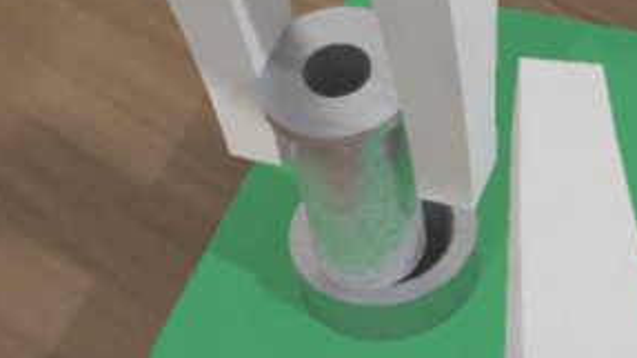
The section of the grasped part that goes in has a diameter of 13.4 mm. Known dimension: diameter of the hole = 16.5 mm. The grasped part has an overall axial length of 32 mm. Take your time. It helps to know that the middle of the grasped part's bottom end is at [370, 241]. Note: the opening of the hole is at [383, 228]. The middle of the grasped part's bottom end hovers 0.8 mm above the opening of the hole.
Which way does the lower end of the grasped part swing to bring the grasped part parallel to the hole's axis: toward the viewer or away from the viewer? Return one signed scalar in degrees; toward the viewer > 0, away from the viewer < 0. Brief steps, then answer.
If it were straight, the grasped part would be seen about 41° from end-on
It's seen about 35° from end-on
Its back end leans 41 - 35 = 6° toward the viewer, so its lower end points away from the viewer
Answer: 6

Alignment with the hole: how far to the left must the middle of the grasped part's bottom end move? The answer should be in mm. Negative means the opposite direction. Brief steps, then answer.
Lower end at [370, 241], hole at [383, 228]
Gap along the axis ≈ 0.8 mm
Pushed straight in, it lands at [371, 246]
Its miss has a component of 14.5 px to the left
Scale that way ≈ 8.32 px/mm
Offset = 14.5 / 8.32 = 1.7 mm
Answer: -1.7

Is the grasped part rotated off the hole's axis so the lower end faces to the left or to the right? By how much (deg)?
Right, 1°

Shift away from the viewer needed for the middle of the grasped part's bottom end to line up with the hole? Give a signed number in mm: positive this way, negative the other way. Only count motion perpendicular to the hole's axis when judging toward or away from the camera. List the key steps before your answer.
Lower end at [370, 241], hole at [383, 228]
Gap along the axis ≈ 0.8 mm
Pushed straight in, it lands at [371, 246]
Its miss has a component of 14.8 px toward the viewer
Scale that way ≈ 6.4 px/mm
Offset = 14.8 / 6.4 = 2.3 mm
Answer: 2.3
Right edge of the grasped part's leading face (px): [425, 231]
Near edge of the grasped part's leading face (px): [377, 288]
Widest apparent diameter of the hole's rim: 136 px
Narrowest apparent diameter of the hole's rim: 104 px
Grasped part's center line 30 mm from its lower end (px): [339, 81]
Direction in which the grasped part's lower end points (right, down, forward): [0.08, 0.73, 0.68]
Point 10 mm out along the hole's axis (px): [374, 172]
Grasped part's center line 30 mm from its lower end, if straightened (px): [341, 61]
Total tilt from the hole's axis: 6°
